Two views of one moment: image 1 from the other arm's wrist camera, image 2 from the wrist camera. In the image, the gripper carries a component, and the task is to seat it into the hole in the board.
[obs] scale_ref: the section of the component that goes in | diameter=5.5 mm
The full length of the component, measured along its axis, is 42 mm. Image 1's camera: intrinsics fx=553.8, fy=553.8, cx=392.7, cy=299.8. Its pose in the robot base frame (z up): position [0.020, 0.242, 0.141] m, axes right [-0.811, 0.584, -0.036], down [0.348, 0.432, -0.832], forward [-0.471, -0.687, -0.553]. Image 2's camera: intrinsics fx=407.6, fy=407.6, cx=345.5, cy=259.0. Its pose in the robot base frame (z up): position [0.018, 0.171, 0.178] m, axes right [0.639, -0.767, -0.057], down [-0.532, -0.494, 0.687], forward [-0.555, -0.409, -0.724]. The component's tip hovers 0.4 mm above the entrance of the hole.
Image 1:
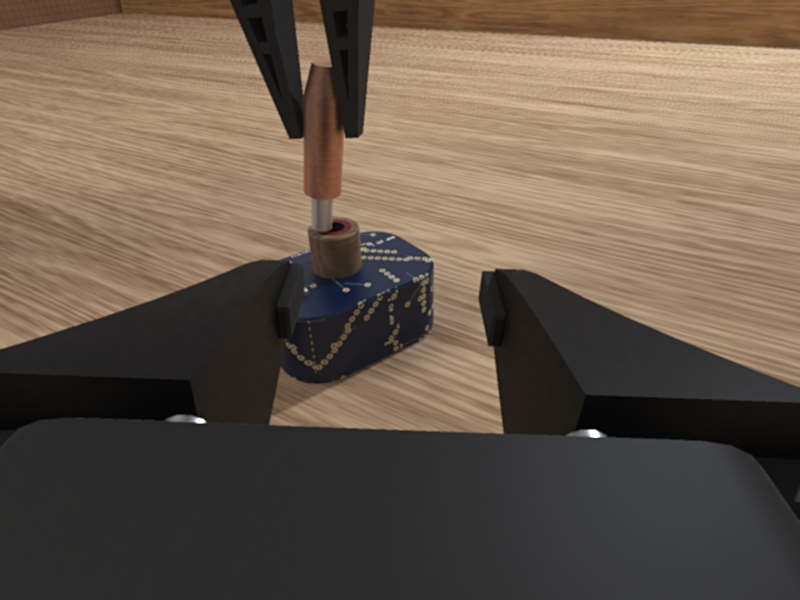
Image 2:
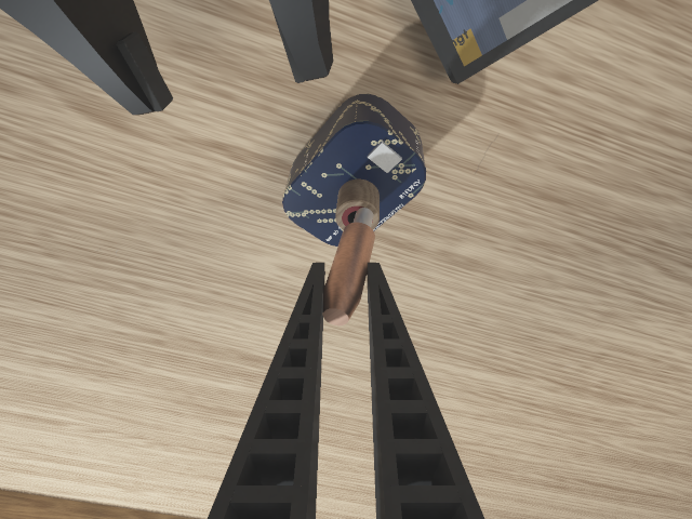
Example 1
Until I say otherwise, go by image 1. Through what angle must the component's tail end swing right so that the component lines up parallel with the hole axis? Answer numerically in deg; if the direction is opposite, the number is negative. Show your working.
Tip at (321, 229)
30 mm back along its center line: (324, 117)
If it were straight, that would be at (308, 114)
The difference has a component of 15.9 px right
At about 4.27 px/mm, that's 15.9 / 4.27 = 3.7 mm
Its tail end leans asin(3.7 / 30) = 7° that way, so its tip points left
=> -7
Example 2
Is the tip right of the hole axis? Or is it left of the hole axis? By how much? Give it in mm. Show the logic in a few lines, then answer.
Tip at (321, 229), hole at (333, 227)
Gap along the axis ≈ 0.4 mm
Pushed straight in, it lands at (321, 230)
Its miss has a component of 11.8 px left
Scale that way ≈ 3.75 px/mm
Offset = 11.8 / 3.75 = 3.1 mm
=> left, 3.1 mm
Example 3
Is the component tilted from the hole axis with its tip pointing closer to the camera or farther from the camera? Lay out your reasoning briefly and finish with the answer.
Tip at (321, 229)
30 mm back along its center line: (324, 117)
If it were straight, that would be at (308, 114)
The difference has a component of 2.5 px closer to the camera
At about 1.15 px/mm, that's 2.5 / 1.15 = 2.2 mm
Its tail end leans asin(2.2 / 30) = 4° that way, so its tip points farther from the camera
=> farther
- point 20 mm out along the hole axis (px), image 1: (325, 154)
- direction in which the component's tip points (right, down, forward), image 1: [-0.10, 0.80, 0.59]
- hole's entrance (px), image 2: (357, 218)
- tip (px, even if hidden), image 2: (365, 213)
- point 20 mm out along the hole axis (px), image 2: (354, 262)
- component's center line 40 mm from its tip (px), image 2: (337, 310)
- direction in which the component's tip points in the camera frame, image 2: [0.20, -0.66, 0.72]
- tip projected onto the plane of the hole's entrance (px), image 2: (365, 212)
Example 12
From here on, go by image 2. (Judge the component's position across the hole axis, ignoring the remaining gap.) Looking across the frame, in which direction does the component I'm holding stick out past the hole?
To the right.
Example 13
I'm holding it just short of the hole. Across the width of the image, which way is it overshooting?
To the right.
